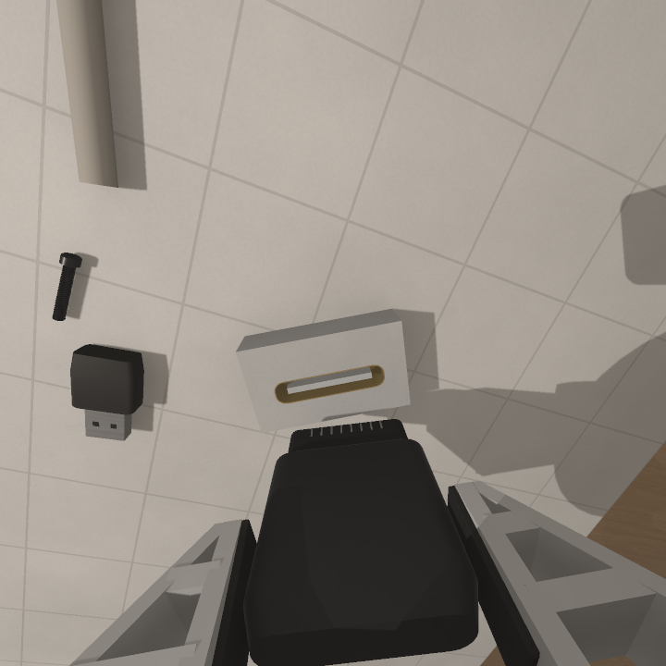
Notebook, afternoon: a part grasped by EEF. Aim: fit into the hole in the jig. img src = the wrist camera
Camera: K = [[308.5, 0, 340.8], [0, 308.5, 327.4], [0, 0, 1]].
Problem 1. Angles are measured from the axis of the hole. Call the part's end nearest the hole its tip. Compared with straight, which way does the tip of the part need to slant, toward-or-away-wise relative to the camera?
Toward the camera
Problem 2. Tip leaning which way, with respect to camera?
Away from the camera.
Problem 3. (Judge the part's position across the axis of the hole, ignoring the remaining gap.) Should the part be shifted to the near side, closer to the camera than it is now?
Yes
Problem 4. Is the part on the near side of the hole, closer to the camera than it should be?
No
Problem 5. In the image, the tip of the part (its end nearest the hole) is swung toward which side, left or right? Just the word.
right
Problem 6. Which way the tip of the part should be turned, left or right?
It should be turned to the left.
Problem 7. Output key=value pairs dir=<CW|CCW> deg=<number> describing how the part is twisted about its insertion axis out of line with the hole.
dir=CW deg=3
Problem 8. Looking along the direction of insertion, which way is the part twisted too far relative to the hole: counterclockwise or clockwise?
clockwise
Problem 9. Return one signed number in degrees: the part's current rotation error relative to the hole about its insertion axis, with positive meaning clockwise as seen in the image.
3
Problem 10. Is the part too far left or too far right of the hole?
right
